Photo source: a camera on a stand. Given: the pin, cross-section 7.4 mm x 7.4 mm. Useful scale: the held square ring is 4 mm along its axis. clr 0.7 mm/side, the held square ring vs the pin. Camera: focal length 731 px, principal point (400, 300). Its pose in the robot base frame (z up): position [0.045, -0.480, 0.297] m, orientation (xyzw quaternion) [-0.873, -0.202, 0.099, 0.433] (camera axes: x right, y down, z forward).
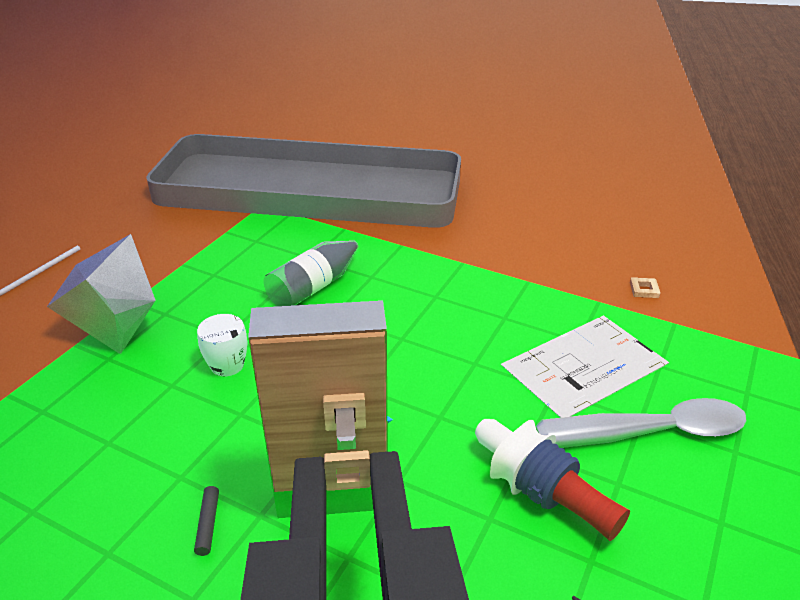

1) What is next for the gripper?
It's lined up and straight, so guide it straight on.
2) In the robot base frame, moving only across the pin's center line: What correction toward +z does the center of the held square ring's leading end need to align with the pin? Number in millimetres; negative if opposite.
-0.2
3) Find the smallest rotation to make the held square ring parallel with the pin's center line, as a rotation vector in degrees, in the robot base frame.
[0, 0, 0]
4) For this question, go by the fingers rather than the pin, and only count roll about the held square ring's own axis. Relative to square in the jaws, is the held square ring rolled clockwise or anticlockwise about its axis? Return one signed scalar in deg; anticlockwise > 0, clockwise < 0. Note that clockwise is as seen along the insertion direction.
0.0
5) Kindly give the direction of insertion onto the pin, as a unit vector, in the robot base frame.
[-0.52, 0.85, 0.00]
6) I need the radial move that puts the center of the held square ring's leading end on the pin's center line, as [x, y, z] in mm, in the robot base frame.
[0.1, 0.1, -0.2]
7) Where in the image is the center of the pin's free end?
(346, 445)
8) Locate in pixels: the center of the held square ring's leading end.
(347, 466)
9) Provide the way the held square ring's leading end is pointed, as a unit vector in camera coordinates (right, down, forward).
[-0.10, -0.60, 0.79]
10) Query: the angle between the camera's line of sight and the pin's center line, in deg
48.4°
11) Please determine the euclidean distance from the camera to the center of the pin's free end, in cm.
29.7 cm
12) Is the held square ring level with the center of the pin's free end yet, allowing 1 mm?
no
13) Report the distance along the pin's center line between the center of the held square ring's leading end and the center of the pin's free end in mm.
10.8 mm
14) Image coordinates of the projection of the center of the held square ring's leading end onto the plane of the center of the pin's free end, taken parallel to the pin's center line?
(346, 444)
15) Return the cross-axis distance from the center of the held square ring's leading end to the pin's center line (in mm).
0.2 mm
